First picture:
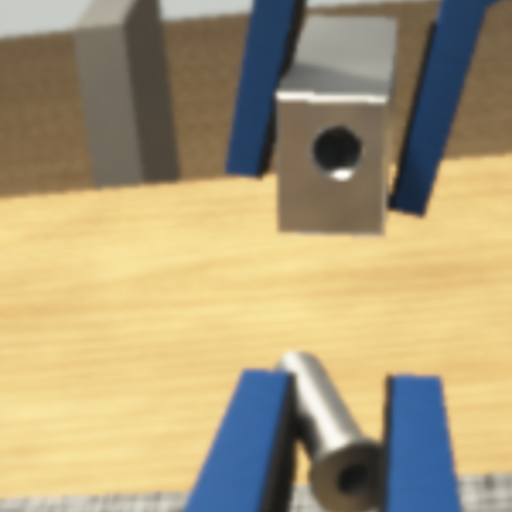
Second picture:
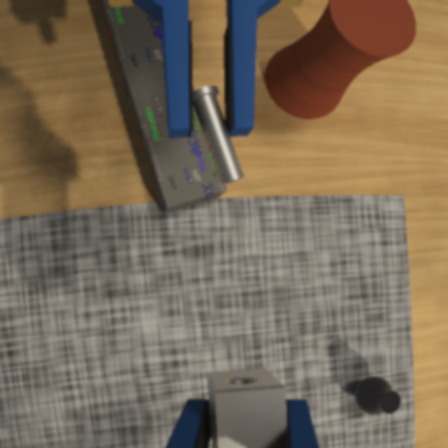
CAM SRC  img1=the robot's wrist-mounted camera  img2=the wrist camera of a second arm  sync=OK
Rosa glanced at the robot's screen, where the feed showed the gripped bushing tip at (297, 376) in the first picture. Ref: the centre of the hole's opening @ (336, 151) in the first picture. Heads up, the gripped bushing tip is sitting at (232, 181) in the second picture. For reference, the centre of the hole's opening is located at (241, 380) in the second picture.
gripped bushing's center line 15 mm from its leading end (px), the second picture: (216, 133)
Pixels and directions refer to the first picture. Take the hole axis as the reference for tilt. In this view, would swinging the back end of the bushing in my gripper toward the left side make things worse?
No
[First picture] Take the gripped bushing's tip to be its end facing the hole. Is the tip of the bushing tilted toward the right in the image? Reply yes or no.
no
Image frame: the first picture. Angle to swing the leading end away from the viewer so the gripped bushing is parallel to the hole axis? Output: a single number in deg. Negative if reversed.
-5
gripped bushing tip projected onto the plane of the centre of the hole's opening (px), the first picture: (326, 228)
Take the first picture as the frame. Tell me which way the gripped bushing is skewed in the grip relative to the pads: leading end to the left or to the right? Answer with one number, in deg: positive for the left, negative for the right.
17
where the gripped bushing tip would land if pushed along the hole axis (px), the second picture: (240, 370)
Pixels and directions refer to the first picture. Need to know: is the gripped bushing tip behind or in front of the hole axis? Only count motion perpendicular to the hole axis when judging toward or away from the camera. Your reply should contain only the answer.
behind
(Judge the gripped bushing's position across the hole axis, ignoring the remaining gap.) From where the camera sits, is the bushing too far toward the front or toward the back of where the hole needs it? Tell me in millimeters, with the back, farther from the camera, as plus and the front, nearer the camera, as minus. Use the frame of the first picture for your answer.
+13.6 mm
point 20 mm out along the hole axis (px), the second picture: (238, 307)
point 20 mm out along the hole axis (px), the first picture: (328, 189)
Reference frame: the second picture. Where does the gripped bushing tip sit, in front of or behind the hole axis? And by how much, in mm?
13.7 mm behind
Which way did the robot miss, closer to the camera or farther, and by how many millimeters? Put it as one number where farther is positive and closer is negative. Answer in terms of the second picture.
+13.7 mm
